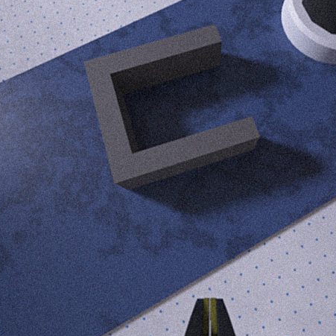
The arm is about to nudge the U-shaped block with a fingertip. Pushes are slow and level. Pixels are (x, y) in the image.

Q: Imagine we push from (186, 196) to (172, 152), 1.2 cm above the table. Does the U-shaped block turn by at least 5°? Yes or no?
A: No
